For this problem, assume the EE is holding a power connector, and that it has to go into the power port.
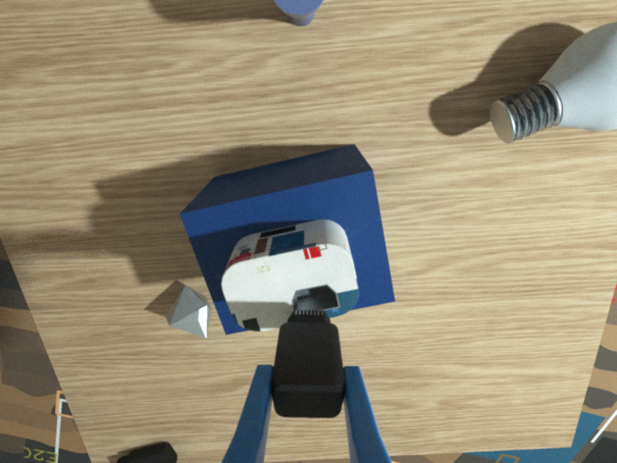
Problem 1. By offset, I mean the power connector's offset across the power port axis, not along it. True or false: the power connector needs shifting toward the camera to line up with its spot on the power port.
True

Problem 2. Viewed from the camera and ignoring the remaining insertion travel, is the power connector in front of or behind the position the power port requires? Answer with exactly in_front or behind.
behind

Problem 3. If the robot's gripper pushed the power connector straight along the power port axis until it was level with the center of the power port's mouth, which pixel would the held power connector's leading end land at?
(308, 314)

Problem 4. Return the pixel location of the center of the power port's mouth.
(314, 299)

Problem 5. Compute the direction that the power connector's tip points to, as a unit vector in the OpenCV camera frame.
[0.01, -0.28, 0.96]

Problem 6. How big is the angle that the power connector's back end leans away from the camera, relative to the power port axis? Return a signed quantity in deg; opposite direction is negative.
-6

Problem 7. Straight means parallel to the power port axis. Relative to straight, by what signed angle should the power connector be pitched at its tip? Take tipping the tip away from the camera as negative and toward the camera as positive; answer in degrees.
+6°

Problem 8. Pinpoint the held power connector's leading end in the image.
(309, 321)

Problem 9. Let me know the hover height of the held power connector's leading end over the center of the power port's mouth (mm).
5

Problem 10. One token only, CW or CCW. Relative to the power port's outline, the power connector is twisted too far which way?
CW

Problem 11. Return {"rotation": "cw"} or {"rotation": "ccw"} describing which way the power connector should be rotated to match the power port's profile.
{"rotation": "ccw"}
